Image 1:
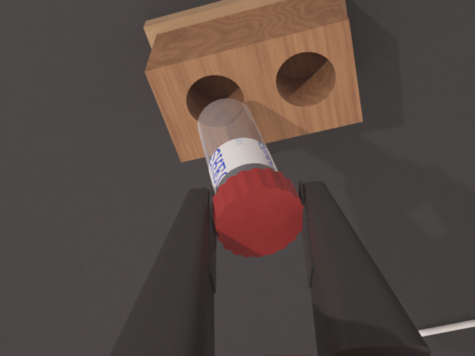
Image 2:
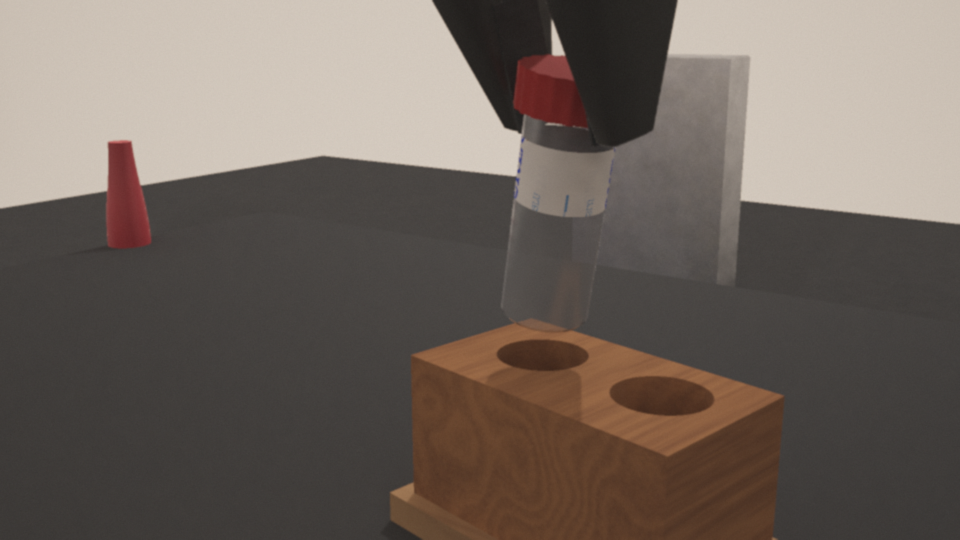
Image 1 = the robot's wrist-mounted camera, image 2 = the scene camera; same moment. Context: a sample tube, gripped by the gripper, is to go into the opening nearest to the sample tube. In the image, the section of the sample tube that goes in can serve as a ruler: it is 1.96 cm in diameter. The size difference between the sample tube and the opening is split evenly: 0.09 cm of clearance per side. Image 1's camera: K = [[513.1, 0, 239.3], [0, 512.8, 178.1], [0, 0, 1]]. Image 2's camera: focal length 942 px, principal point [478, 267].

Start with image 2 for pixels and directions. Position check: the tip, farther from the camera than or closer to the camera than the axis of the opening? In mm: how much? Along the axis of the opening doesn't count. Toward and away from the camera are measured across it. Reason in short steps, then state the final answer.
Image 2: tip at [543, 314], opening at [542, 354]
Image 1: tip at [224, 122], opening at [215, 101]
Let g be the gap along the axis, d the offset away from image 2's camera, and s the offset to the right in image 2
s ≈ 0.1 mm
In image 2 it looks 9.1 mm out along the axis: 0.94 g + 0.34 d = 9.1
In image 1 it looks 3.7 mm across the axis (right is positive): -0.88 d + 0.47 s = 3.7
Solving: g = 11.2 mm, d = -4.2 mm
Answer: closer, 4.2 mm
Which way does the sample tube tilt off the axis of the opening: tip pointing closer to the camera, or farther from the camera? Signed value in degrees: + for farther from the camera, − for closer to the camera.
9
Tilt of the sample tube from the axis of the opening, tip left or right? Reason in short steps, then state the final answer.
Tip at [543, 314]
50 mm back along its center line: [574, 96]
If it were straight, that would be at [547, 89]
The difference has a component of 27.0 px right
At about 4.82 px/mm, that's 27.0 / 4.82 = 5.6 mm
Its tail end leans asin(5.6 / 50) = 6° that way, so its tip points left
Answer: left
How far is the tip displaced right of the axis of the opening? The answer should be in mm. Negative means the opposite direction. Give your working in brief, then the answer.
Tip at [543, 314], opening at [542, 354]
Gap along the axis ≈ 11.2 mm
Pushed straight in, it lands at [543, 360]
Its miss has a component of 0.6 px right
Scale that way ≈ 4.35 px/mm
Offset = 0.6 / 4.35 = 0.1 mm
Answer: 0.1
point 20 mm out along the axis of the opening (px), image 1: [213, 130]
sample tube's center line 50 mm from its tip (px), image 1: [256, 210]
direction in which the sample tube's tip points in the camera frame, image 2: [-0.10, 0.91, 0.40]
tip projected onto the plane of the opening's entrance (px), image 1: [225, 106]
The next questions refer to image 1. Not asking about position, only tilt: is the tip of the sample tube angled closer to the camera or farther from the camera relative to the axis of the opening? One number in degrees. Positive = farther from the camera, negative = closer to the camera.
1
